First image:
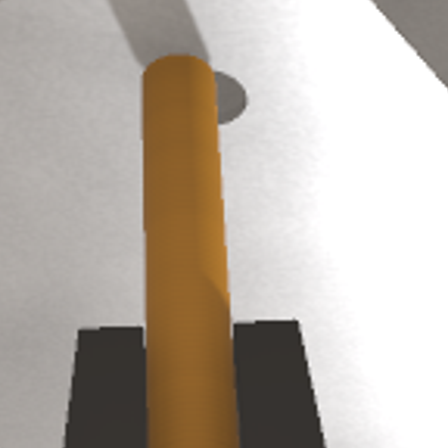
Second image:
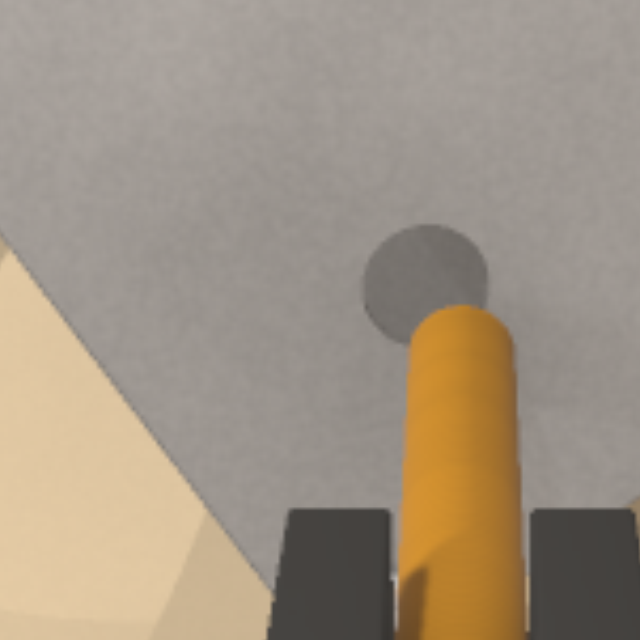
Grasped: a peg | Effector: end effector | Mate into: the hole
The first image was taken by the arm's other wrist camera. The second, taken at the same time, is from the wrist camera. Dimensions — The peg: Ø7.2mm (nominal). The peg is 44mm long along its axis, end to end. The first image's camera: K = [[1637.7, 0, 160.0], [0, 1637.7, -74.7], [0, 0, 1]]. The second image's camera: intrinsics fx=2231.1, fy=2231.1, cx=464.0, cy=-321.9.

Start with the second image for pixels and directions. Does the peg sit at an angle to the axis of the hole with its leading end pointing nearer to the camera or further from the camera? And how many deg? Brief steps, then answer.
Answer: If it were straight, the peg would be seen about 25° from end-on
It's seen about 28° from end-on
Its rear end leans 28 - 25 = 3° further from the camera, so its leading end points nearer to the camera
So: 3 degrees nearer
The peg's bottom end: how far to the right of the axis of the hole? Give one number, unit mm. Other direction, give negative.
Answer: 1.3
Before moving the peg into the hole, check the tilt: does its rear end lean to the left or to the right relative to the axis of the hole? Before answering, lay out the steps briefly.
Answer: Leading end at [462, 354]
30 mm back along its center line: [461, 625]
If it were straight, that would be at [519, 587]
The difference has a component of 65.2 px to the left
At about 18.4 px/mm, that's 65.2 / 18.4 = 3.5 mm
Its rear end leans asin(3.5 / 30) = 7° that way, so its leading end points to the right
So: Left
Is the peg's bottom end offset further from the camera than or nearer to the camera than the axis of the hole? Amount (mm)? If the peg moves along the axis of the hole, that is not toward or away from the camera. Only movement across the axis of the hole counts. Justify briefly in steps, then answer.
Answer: The second image: leading end at [462, 354], hole at [426, 286]
The first image: leading end at [178, 80], hole at [203, 98]
Let g be the gap along the axis, d the offset away from the second image's camera, and s the offset to the right in the second image
s ≈ 1.3 mm
In the second image it looks 4.9 mm out along the axis: 0.39 g + 0.92 d - 0.01 s = 4.9
In the first image it looks -1.5 mm out along the axis: 0.76 g - 0.62 d + 0.19 s = -1.5
Solving: g = 1.5 mm, d = 4.7 mm
So: 4.7 mm further
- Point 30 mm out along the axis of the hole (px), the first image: [181, 361]
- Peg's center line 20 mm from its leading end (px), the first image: [184, 240]
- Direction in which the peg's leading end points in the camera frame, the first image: [-0.02, -0.63, 0.78]
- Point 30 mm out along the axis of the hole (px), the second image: [474, 501]
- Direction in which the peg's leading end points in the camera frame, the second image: [0.00, -0.19, 0.98]
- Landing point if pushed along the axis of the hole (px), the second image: [459, 344]
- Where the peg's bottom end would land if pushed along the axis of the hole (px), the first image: [179, 68]
